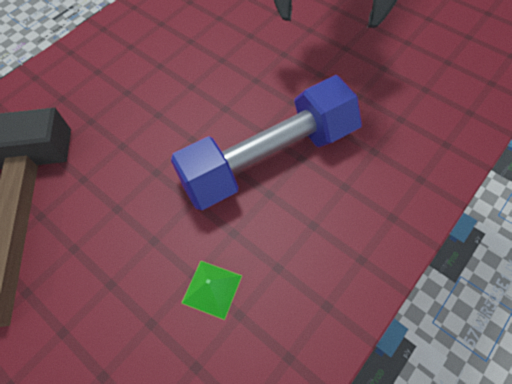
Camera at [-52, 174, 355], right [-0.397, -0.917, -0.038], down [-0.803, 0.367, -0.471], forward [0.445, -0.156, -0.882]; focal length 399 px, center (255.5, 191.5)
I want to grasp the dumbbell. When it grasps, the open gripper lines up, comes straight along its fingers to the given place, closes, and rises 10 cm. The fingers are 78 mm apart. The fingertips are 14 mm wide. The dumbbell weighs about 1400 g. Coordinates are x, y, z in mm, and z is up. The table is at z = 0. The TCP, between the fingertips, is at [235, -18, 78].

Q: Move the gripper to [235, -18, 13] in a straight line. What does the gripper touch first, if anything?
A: Nothing
